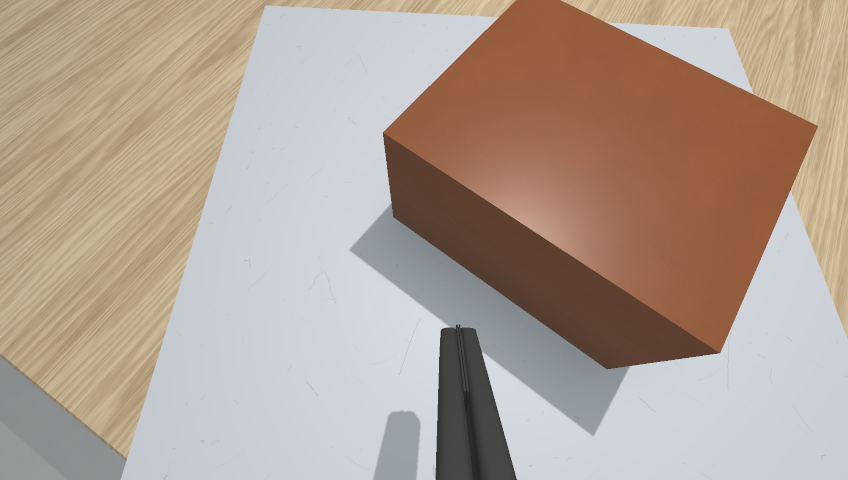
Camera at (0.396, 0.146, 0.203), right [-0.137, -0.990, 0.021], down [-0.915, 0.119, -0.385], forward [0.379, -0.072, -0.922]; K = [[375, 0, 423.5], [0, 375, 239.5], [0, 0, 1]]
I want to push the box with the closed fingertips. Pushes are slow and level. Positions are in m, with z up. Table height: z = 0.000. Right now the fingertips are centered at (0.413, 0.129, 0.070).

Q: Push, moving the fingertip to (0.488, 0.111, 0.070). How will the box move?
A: It slides, and turns clockwise by about 15° (seen from above).

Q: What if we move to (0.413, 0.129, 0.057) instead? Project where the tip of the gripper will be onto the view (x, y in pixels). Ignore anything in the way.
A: (453, 343)
